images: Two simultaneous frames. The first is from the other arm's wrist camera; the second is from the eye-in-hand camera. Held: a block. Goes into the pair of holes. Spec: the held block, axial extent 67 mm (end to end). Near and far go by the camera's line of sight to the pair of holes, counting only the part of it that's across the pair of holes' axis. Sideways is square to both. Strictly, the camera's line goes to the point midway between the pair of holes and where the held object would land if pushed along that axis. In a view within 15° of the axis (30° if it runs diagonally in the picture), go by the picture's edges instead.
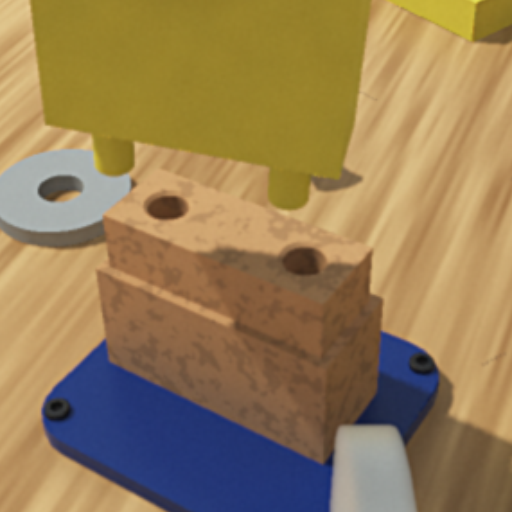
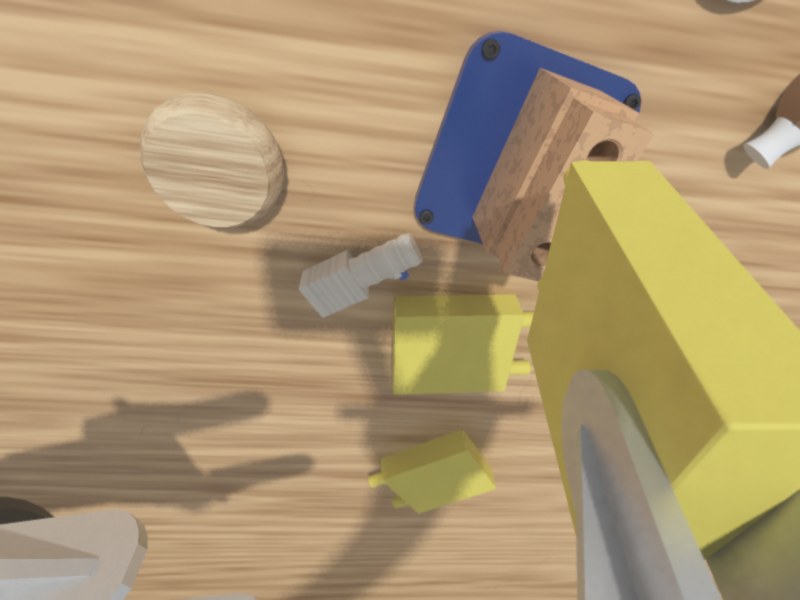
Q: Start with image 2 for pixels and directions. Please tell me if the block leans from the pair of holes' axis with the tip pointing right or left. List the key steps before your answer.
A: Tip at (563, 233)
50 mm back along its center line: (643, 416)
If it were straight, that would be at (680, 399)
The difference has a component of 40.5 px left
At about 6.95 px/mm, that's 40.5 / 6.95 = 5.8 mm
Its tail end leans asin(5.8 / 50) = 7° that way, so its tip points right
Answer: Right
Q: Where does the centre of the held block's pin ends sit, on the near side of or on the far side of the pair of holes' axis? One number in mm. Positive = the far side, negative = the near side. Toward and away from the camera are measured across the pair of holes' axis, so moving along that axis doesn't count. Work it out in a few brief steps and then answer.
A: Image 2: tip at (563, 233), pair of holes at (572, 210)
Image 1: tip at (200, 182), pair of holes at (234, 230)
Let g be the gap along the axis, d the offset away from image 2's camera, and s the offset to the right in image 2
s ≈ -5.1 mm
In image 2 it looks 3.1 mm out along the axis: 0.58 g + 0.81 d + 0.03 s = 3.1
In image 1 it looks -5.4 mm across the axis (right is positive): 0.9 d - 0.43 s = -5.4
Solving: g = 17.4 mm, d = -8.4 mm
Answer: -8.4
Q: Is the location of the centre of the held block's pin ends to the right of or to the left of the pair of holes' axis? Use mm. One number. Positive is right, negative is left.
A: -5.1
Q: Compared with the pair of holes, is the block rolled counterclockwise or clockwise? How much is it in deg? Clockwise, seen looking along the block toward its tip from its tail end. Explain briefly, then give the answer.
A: Across its tip, its midline runs from (549, 234) to (577, 233)
Matched to the pair of holes, that would run from (551, 230) to (575, 237)
So it's rolled about 19° counterclockwise
Answer: Counterclockwise, 19 deg
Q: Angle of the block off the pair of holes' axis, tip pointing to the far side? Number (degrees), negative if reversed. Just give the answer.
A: 0
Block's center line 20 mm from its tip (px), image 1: (200, 87)
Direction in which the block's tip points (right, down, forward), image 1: [-0.03, 0.70, 0.71]
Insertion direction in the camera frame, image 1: [0.03, 0.77, 0.64]
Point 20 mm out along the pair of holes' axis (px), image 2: (603, 248)
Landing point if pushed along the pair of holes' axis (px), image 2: (541, 202)
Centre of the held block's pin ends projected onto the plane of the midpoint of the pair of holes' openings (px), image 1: (205, 260)
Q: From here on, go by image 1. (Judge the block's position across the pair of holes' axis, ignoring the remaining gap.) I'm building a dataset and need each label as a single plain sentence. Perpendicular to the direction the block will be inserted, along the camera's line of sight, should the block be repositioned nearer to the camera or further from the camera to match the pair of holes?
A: It should be repositioned further from the camera.
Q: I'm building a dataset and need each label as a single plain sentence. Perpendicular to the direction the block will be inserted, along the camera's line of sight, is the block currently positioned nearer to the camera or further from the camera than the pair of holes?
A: It is positioned nearer to the camera.
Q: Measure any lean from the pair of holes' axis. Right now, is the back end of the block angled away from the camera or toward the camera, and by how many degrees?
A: Toward the camera, 6 degrees
